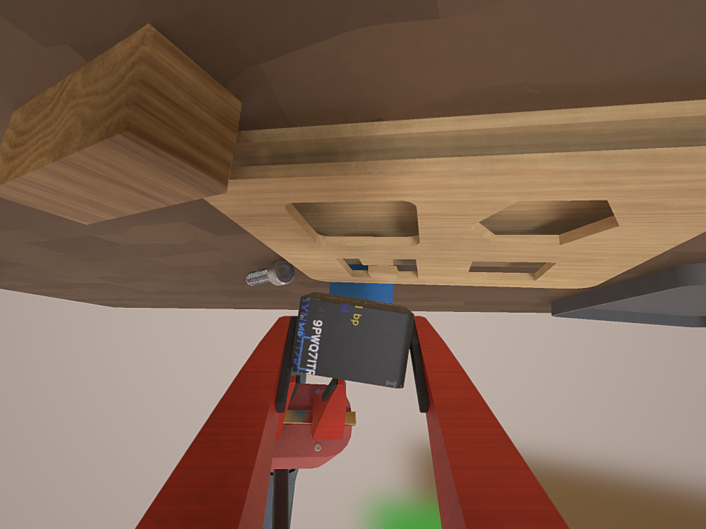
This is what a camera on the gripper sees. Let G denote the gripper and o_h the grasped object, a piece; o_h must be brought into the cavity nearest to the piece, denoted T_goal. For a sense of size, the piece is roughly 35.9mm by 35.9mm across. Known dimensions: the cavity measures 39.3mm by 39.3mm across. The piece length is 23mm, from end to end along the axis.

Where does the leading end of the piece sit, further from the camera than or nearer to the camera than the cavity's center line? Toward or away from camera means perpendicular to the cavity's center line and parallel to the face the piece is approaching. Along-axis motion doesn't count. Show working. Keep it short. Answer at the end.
Leading end at (358, 301), cavity at (358, 227)
Gap along the axis ≈ 22.5 mm
Pushed straight in, it lands at (362, 241)
Its miss has a component of 13.8 px further from the camera
Scale that way ≈ 0.96 px/mm
Offset = 13.8 / 0.96 = 14.4 mm
So: Further
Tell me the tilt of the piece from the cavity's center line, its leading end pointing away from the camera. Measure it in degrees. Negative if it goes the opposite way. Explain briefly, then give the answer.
If it were straight, the piece would be seen about 81° from end-on
It's seen about 94° from end-on
Its tail end leans 94 - 81 = 13° further from the camera, so its leading end points nearer to the camera
So: -13
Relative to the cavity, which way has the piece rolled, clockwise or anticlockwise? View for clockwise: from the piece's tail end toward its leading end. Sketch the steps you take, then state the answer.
Across its leading end, its midline runs from (308, 294) to (408, 309)
Matched to the cavity, that would run from (310, 293) to (408, 310)
So it's rolled about 11° clockwise
So: Clockwise
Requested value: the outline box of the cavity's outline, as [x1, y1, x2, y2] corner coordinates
[279, 200, 420, 246]
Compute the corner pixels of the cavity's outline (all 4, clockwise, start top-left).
(279, 203), (416, 200), (420, 246), (318, 245)
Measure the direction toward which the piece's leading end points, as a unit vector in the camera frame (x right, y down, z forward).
[0.15, -0.99, 0.02]
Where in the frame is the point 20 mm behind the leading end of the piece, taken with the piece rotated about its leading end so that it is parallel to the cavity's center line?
(354, 360)
